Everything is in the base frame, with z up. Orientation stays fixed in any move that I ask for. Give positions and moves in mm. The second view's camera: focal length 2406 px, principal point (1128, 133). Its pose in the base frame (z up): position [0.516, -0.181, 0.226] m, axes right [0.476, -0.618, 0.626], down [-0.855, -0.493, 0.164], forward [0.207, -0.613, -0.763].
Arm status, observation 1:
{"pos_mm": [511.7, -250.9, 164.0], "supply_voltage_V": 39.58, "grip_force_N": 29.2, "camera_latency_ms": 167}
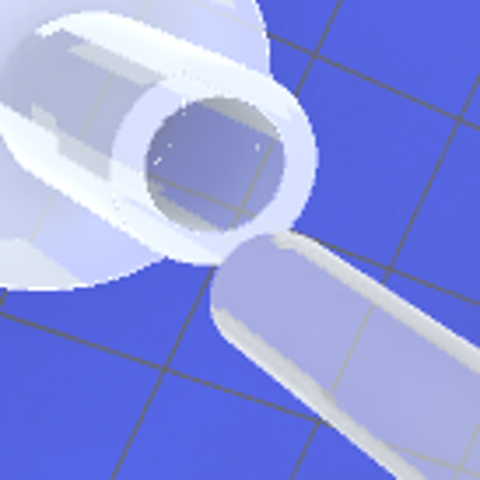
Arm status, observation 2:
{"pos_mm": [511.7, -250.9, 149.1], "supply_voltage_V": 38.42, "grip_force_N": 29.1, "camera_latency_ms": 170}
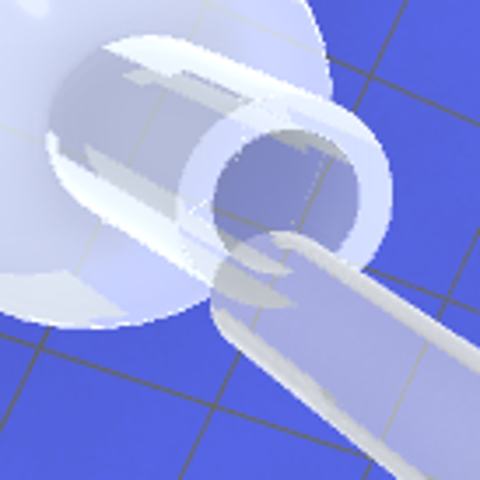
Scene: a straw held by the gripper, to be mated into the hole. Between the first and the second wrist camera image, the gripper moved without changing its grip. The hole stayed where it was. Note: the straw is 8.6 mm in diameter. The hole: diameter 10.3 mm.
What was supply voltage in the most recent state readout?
38.42 V
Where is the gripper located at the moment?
[511.7, -250.9, 149.1]
